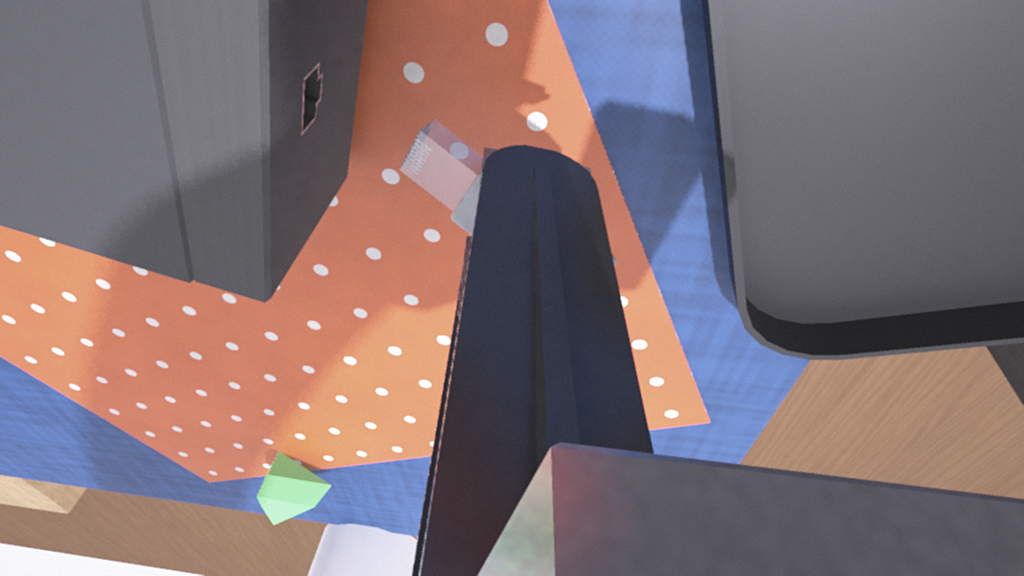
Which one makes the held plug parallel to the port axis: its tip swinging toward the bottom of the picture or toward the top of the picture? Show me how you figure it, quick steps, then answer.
Tip at [416, 144]
10 mm back along its center line: [453, 173]
If it were straight, that would be at [460, 160]
The difference has a component of 14.9 px toward the bottom of the picture
At about 4.68 px/mm, that's 14.9 / 4.68 = 3.2 mm
Its back end leans asin(3.2 / 10) = 19° that way, so its tip points toward the top of the picture
=> down

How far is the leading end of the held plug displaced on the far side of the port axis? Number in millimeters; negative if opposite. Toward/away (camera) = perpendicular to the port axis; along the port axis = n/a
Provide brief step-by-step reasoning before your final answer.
Tip at [416, 144], port at [310, 99]
Gap along the axis ≈ 22.6 mm
Pushed straight in, it lands at [312, 107]
Its miss has a component of 3.9 px further from the camera
Scale that way ≈ 1.56 px/mm
Offset = 3.9 / 1.56 = 2.5 mm
=> +2.5

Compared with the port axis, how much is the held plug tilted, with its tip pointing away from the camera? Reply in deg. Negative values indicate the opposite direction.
+5

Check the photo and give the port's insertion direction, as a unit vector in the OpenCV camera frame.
[-0.94, -0.31, -0.13]

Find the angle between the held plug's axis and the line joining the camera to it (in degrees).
79

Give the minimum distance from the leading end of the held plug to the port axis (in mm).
2.8
